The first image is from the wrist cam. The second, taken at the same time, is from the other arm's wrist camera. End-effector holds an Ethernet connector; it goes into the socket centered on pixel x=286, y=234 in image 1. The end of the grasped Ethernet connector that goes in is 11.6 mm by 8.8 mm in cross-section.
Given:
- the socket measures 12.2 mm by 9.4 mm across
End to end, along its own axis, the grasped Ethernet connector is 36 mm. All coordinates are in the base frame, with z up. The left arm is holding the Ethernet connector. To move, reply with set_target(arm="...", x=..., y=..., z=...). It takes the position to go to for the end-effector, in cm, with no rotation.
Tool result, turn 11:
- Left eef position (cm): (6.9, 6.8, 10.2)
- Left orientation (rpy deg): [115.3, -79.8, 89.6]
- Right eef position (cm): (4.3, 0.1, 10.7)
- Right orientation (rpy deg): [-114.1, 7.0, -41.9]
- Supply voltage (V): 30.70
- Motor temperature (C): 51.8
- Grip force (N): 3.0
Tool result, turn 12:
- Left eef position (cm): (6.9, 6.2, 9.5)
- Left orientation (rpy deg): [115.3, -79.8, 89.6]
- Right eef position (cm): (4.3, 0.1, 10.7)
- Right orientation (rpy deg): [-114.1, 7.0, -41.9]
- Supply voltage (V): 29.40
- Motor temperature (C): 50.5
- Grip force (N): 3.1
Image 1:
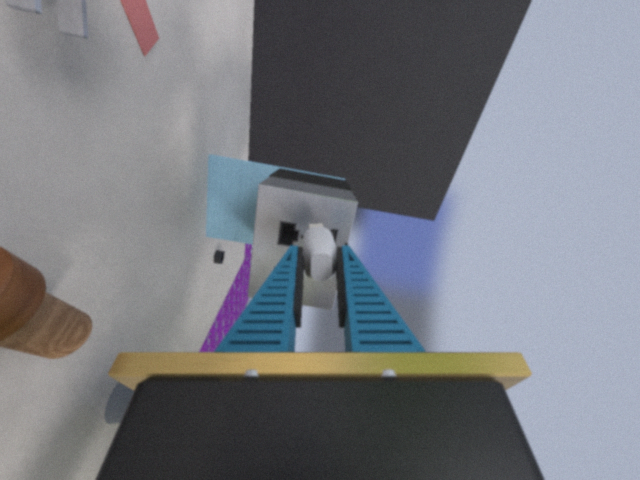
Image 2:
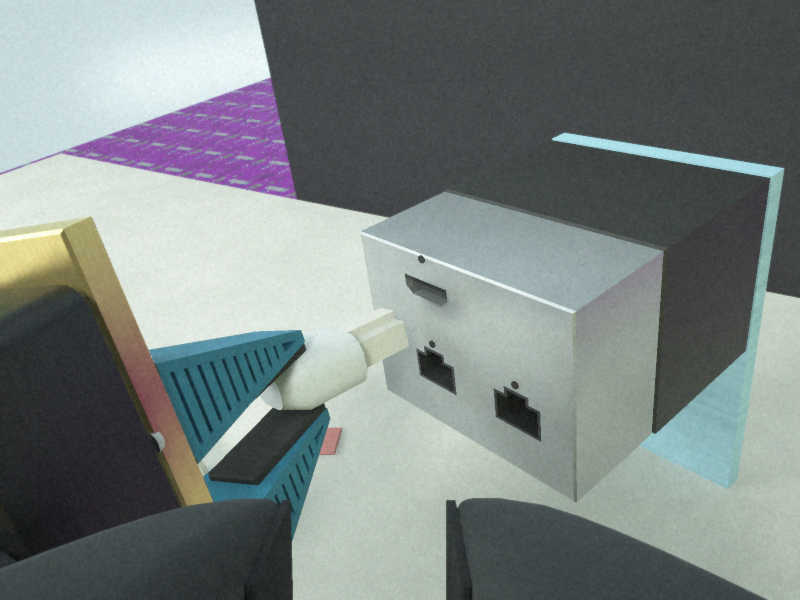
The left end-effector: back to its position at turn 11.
set_target(arm="left", x=6.9, y=6.8, z=10.2)
